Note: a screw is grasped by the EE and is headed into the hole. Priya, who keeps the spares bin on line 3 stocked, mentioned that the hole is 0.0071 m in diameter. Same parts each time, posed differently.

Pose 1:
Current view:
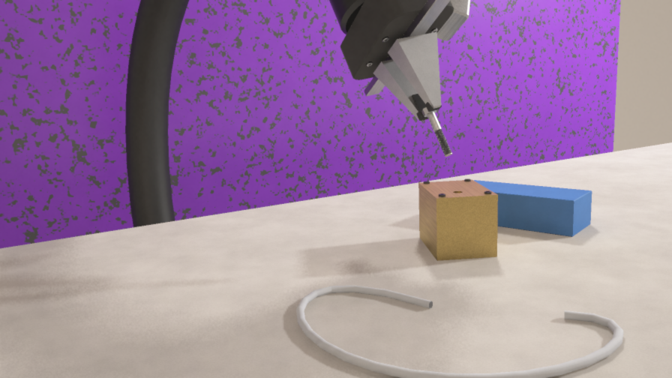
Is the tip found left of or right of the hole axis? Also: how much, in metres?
0.006 m left
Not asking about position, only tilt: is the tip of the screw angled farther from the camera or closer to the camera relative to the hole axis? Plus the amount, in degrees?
20° closer
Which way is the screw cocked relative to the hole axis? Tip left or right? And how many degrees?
23° right

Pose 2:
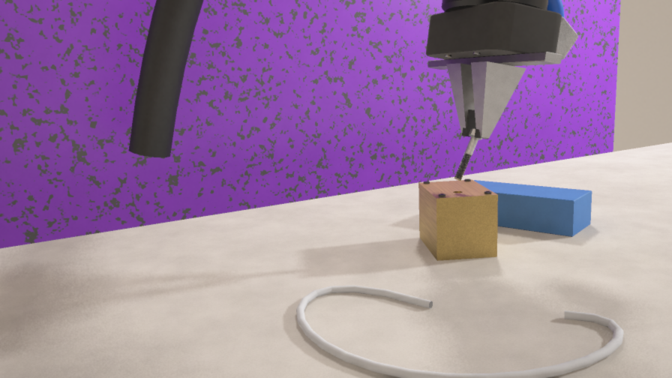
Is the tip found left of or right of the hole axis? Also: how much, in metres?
0.000 m
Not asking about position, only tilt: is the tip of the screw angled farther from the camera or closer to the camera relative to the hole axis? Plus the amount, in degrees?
18° closer
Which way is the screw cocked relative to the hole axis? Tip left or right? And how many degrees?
22° left

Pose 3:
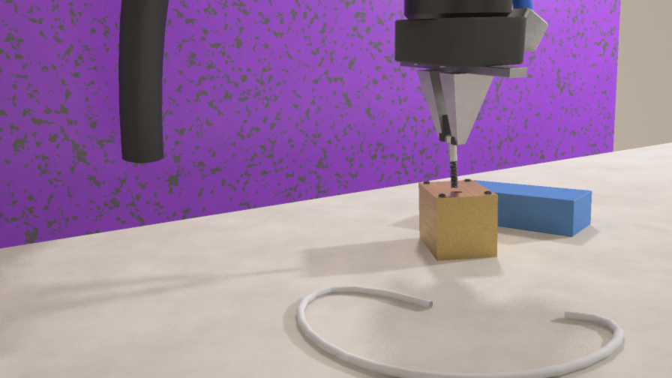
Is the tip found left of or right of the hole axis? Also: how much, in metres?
0.002 m left
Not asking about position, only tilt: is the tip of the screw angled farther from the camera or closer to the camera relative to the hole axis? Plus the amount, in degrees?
5° closer
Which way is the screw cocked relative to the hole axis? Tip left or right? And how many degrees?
3° right
